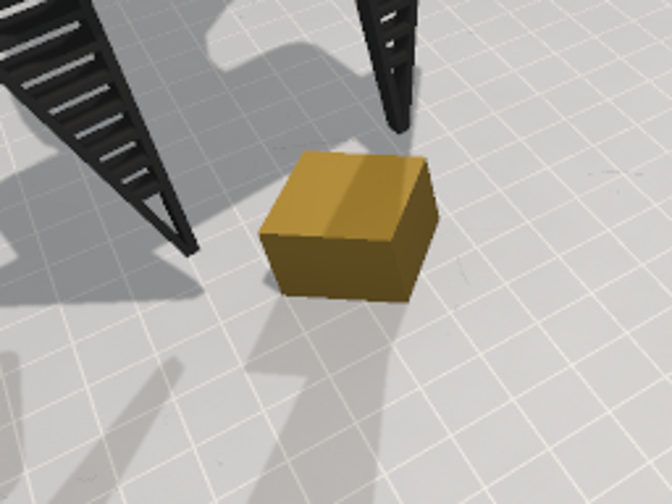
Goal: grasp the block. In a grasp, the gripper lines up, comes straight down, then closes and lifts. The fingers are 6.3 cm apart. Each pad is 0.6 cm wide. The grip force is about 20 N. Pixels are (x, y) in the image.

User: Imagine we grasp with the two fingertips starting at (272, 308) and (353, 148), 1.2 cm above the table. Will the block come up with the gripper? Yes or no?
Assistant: Yes
